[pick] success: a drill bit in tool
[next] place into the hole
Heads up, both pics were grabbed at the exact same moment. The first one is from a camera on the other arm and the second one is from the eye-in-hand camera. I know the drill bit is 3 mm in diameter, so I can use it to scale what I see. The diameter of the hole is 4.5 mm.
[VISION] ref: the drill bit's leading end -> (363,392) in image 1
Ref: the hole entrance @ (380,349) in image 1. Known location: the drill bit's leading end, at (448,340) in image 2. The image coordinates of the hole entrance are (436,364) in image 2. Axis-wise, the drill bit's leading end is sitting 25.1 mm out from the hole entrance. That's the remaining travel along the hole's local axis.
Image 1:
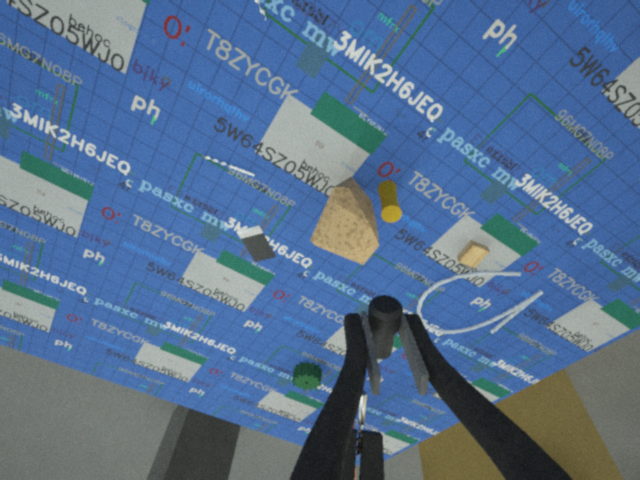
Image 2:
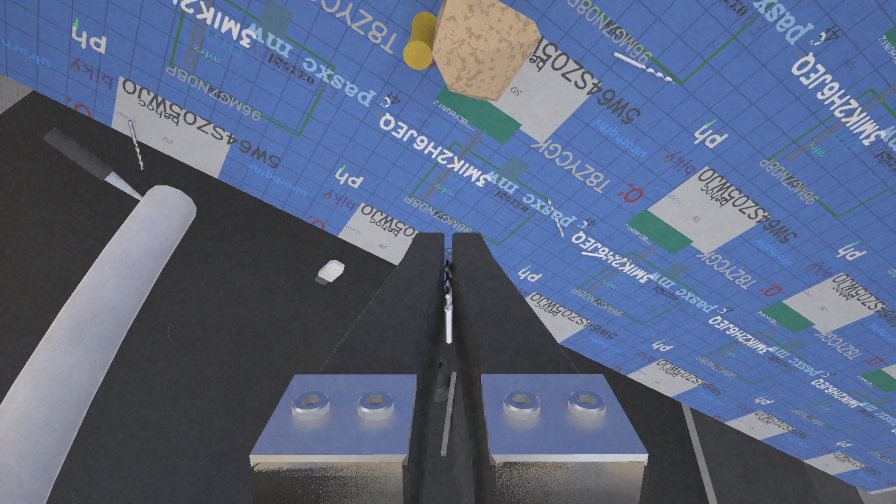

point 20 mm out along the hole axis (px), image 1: (376,379)
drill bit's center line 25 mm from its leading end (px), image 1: (360,425)
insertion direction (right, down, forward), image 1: [0.00, -0.81, -0.58]
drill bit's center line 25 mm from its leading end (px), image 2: (448,304)
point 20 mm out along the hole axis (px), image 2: (435,339)
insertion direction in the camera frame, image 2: [0.00, 0.67, 0.74]
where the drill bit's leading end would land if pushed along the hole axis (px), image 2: (448,371)
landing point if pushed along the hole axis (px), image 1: (366,356)

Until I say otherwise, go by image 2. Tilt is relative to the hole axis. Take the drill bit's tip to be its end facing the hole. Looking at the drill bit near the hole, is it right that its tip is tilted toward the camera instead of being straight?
No

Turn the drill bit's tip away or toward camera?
toward

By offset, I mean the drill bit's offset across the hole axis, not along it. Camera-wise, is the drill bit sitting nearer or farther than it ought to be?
nearer
